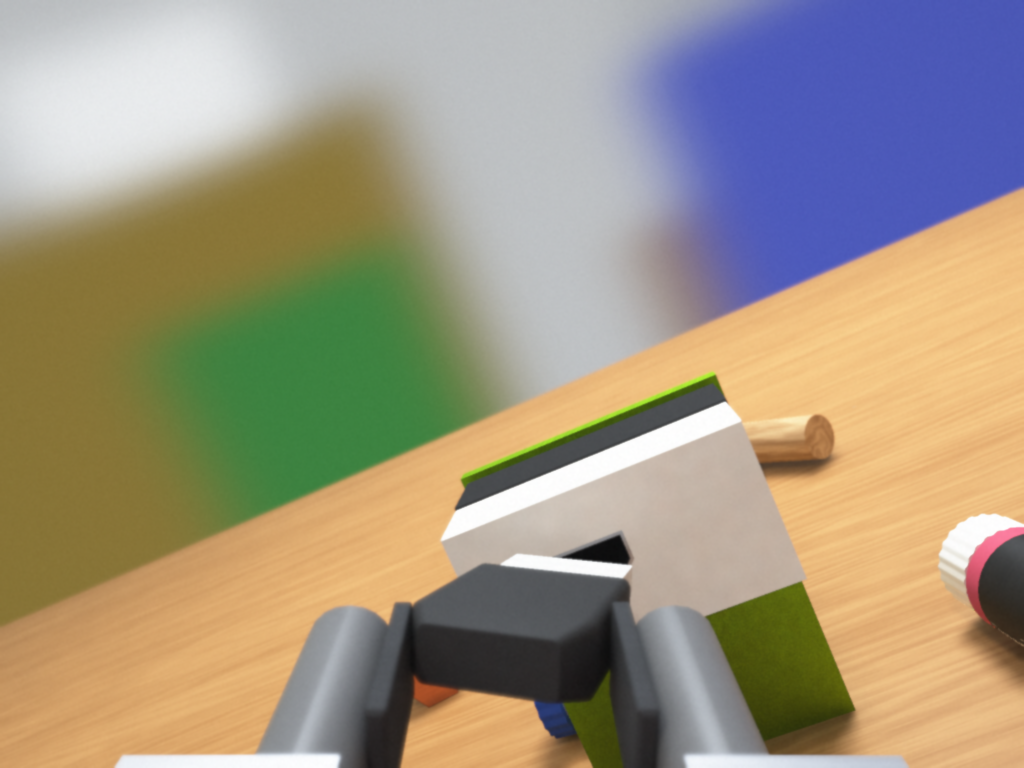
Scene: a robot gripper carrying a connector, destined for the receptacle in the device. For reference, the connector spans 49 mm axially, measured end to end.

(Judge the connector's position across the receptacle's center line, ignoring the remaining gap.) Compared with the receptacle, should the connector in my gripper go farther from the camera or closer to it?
It should go farther from the camera.
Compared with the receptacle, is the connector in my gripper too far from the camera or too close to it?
It's too close to the camera.
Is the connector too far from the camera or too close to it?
Too close to the camera, by 2.8 mm.
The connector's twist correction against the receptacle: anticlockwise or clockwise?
The twist correction is anticlockwise.
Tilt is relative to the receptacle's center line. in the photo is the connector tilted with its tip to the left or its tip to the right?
right
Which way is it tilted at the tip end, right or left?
right
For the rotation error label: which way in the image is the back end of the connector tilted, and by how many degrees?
Left, 12.3°
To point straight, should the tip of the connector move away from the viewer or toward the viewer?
toward
